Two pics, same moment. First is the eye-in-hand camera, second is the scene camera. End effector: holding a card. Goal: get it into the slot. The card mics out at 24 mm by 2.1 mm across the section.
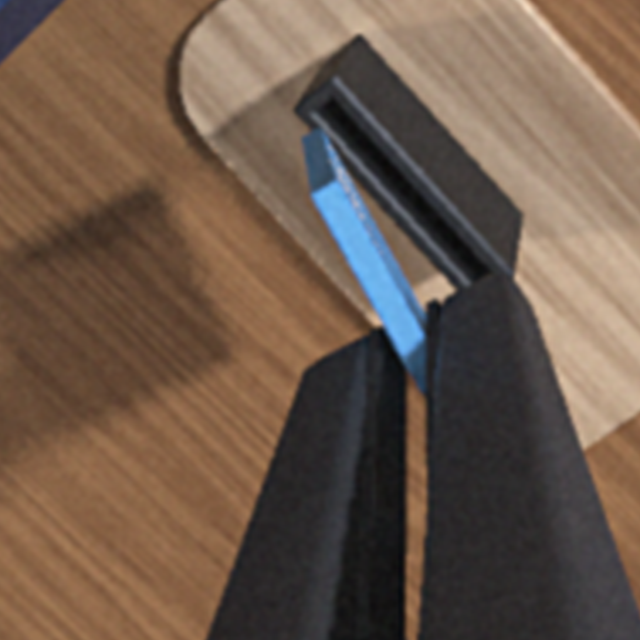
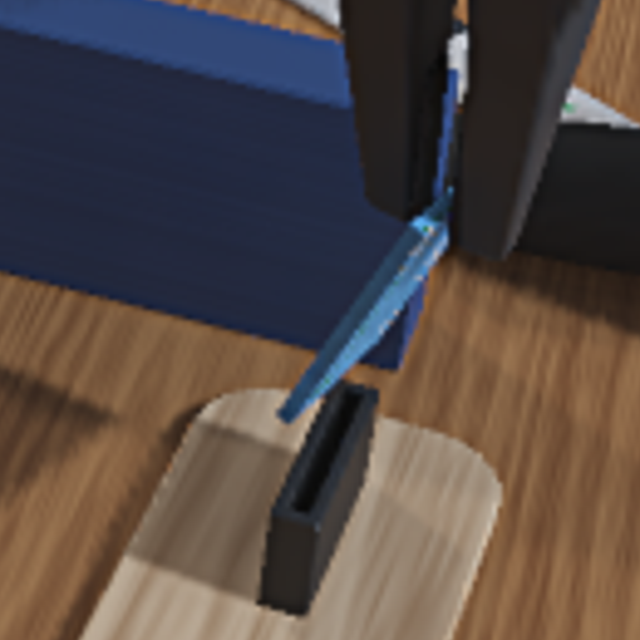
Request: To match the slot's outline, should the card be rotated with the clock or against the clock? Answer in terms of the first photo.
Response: against

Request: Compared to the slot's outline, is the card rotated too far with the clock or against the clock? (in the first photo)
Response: with

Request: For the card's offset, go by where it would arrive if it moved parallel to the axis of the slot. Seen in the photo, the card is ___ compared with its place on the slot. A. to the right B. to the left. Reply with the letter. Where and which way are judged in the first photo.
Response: B

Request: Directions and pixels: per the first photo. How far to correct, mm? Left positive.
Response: -1.2 mm

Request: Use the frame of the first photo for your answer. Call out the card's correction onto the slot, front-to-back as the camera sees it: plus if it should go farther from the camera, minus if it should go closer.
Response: -0.9 mm

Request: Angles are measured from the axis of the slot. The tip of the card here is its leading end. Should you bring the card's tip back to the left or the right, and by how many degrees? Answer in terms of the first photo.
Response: The right, 9°

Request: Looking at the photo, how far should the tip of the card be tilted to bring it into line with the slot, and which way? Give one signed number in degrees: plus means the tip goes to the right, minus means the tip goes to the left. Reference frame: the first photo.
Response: 9°

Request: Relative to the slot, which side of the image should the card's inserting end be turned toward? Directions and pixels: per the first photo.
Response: Right

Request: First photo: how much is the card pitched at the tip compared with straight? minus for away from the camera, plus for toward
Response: -20°

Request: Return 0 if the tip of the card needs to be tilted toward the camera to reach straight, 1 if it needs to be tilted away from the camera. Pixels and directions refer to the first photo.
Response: 0
